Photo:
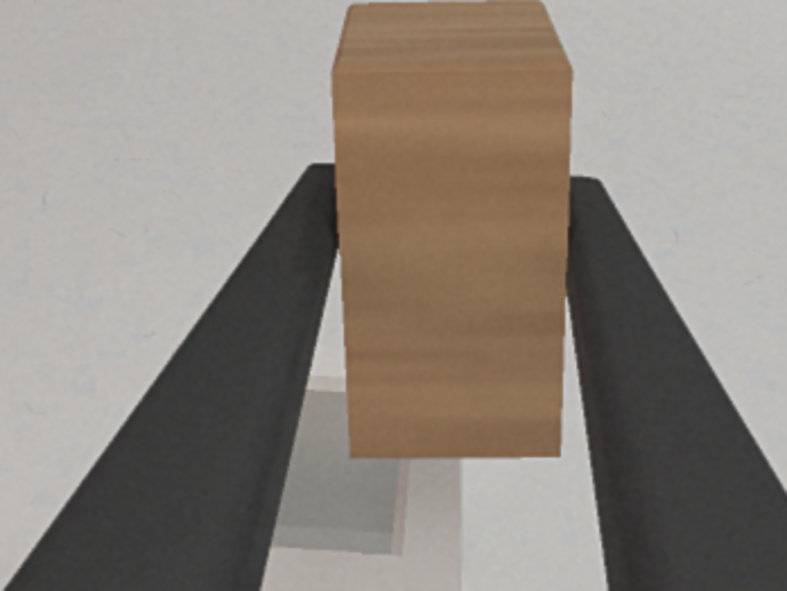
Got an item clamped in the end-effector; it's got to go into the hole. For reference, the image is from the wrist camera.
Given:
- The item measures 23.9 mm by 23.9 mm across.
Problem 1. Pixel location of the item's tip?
[452, 395]
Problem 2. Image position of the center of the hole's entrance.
[296, 451]
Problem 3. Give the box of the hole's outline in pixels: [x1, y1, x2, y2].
[163, 375, 406, 545]
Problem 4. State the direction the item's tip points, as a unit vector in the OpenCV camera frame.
[0.03, 0.95, 0.31]
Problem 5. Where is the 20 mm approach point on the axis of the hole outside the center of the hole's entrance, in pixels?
[293, 323]
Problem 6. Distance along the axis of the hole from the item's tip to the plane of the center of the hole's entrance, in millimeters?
10.4 mm
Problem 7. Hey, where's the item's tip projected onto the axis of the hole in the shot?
[294, 386]
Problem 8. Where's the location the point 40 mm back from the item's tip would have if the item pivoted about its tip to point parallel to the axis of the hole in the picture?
[465, 102]
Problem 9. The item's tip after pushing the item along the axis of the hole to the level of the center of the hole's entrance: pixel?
[448, 460]
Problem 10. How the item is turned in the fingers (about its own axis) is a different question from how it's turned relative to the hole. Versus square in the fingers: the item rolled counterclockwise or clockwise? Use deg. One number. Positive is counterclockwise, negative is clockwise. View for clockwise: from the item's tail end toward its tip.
3
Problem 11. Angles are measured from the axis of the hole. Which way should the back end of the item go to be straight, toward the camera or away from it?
Toward the camera, by 3°.
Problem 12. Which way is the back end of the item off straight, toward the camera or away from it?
Away from the camera, by 3°.
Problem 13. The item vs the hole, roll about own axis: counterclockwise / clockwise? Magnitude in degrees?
Counterclockwise, 3°
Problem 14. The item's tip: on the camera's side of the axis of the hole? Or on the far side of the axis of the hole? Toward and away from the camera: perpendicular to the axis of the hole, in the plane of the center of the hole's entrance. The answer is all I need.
Camera's side
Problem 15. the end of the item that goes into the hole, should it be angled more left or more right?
left
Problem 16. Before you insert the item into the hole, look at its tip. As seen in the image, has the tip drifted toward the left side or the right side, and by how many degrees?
The right side, 3 degrees
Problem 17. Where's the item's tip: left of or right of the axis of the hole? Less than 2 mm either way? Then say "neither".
Right
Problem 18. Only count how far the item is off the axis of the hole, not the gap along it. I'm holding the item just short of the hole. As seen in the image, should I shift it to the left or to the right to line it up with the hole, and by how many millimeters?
To the left, 19.8 mm
